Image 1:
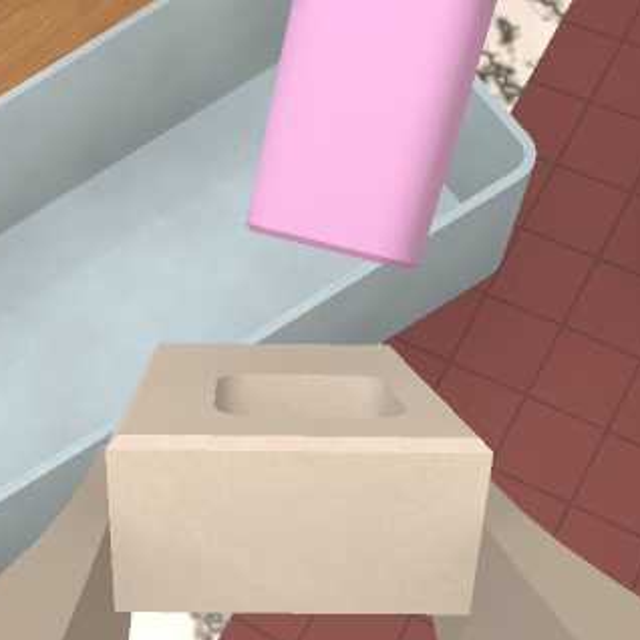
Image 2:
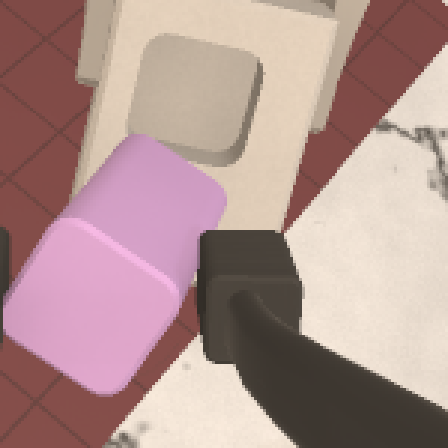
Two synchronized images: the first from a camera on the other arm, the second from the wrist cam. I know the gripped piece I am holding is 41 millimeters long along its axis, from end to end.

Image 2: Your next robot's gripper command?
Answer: Tilt the gripped piece's rear end 11° right and 3° farther from the camera, pivoting on its tip. Roll it 19° counterclockwise, as seen from its rear end. Shift the gripped piece 8.3 mm right and 10.8 mm closer to the camera. Then push it straight in.
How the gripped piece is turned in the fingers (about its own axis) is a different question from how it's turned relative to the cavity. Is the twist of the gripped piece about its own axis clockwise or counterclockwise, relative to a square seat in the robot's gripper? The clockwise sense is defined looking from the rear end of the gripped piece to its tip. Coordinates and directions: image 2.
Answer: Clockwise
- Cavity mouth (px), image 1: [305, 393]
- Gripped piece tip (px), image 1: [334, 250]
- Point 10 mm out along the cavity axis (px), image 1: [310, 288]
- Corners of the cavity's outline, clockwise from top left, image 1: [216, 373], [380, 375], [414, 418], [213, 416]
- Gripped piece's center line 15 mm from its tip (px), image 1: [374, 94]
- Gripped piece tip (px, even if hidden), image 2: [152, 207]
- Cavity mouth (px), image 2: [194, 101]
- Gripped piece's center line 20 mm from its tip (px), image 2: [123, 251]
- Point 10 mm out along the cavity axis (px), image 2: [198, 118]
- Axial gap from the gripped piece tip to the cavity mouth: 12.4 mm
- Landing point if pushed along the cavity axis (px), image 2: [149, 181]
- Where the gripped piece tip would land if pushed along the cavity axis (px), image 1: [328, 366]
